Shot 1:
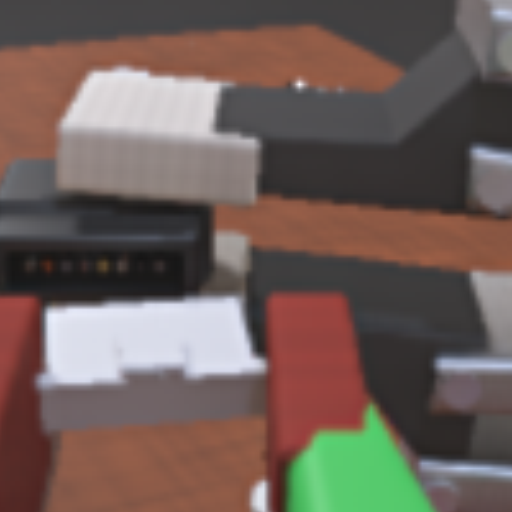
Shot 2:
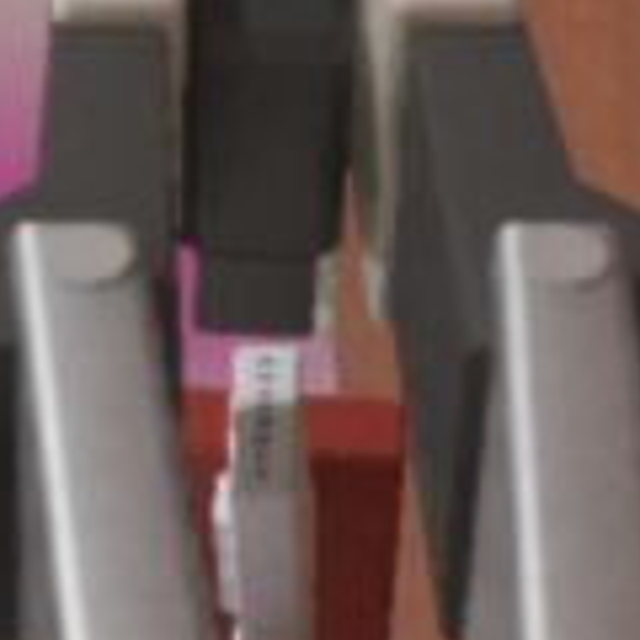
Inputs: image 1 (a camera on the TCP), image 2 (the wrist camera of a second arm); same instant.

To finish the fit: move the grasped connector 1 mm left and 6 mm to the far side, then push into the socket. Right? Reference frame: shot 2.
Not yet. Tilt the grasped connector's tail end 6° left and 7° to the far side, pivoting on its leading end. Then make that move, and guide it straight in.
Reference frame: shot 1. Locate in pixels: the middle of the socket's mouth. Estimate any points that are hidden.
(92, 271)
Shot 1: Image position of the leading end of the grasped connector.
(142, 321)
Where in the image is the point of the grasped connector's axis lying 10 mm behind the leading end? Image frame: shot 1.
(150, 376)
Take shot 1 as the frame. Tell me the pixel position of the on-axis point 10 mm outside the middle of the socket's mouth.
(83, 310)
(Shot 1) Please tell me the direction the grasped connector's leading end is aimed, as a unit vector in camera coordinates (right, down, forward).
[-0.11, -0.57, 0.82]
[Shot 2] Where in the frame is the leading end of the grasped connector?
(263, 415)
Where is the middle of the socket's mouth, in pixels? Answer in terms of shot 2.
(257, 238)
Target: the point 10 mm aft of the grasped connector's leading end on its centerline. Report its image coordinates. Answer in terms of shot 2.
(273, 539)
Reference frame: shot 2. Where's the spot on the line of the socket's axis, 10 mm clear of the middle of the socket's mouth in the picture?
(251, 354)
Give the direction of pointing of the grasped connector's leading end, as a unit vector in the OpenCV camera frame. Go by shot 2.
[-0.09, -0.92, -0.37]
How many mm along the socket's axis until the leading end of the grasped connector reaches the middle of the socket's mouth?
11 mm
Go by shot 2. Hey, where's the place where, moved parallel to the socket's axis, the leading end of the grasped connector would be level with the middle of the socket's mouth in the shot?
(270, 291)
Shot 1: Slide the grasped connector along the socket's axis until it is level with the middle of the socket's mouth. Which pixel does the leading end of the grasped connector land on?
(148, 279)
